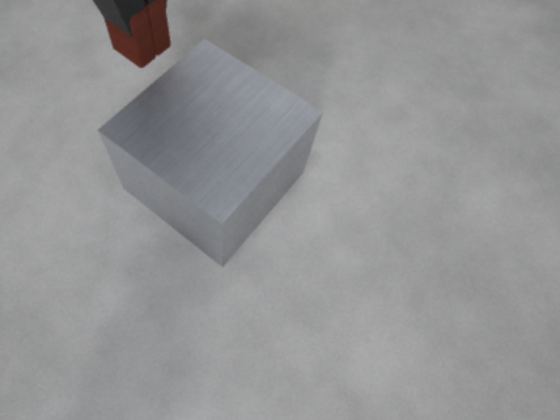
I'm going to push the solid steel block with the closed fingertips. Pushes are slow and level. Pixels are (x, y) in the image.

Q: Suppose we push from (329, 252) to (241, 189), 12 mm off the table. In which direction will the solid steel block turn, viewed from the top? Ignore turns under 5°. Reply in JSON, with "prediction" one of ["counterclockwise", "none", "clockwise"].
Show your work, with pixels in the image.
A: In the image, it goes mostly left.
The center of mass is at (213, 153). Projected to the push's height, it's at (214, 167).
The push's line passes through the center of mass.
Pushing left, through the center of mass, slides it with almost no turn.
Answer: {"prediction": "none"}
